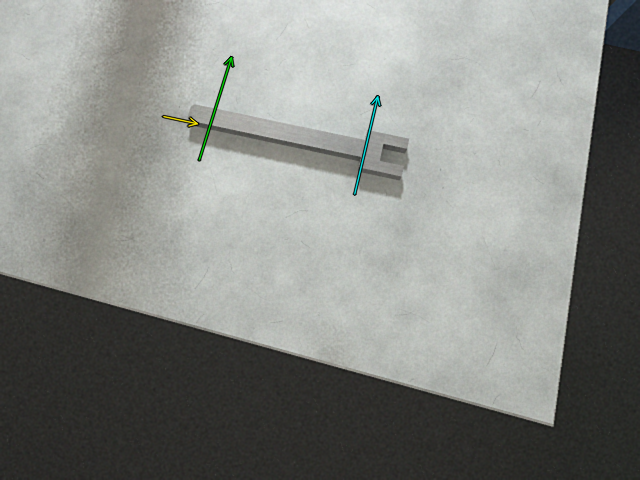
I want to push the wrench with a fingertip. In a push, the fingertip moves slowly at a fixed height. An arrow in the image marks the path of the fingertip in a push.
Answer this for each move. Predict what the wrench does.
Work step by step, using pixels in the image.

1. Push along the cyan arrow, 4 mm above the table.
Center of mass: (306, 138)
Path: (354, 194) to (377, 96)
Looking along the push, its line passes 48 mm right of the center of mass.
Pushing on the right turns it counterclockwise.
Answer: It slides, and turns counterclockwise by about 40° (seen from above).
